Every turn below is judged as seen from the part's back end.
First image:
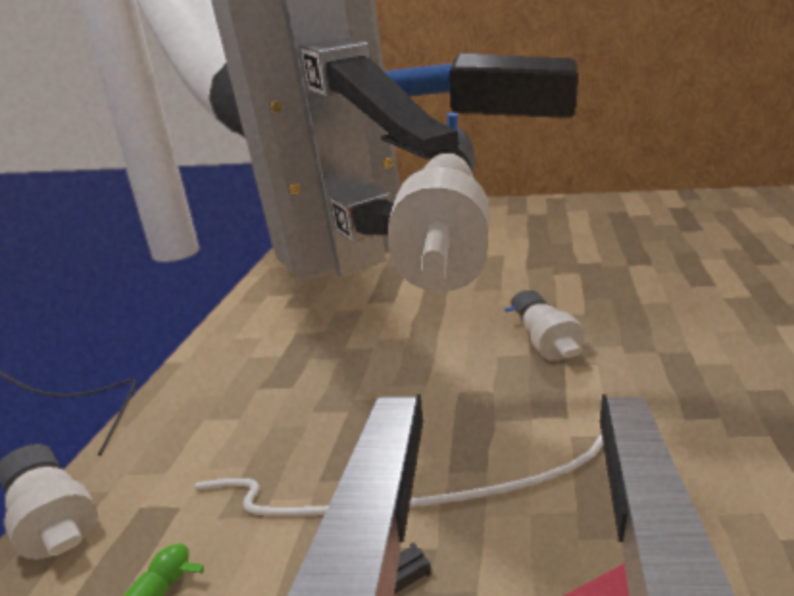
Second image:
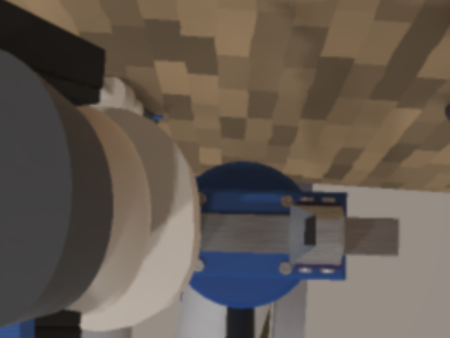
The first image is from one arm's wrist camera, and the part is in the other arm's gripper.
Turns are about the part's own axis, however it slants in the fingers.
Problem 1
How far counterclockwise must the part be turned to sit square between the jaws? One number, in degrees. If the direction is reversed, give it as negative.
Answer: -6
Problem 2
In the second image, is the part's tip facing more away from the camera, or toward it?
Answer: away
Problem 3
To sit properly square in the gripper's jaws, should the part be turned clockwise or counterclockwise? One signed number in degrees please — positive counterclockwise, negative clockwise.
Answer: -6
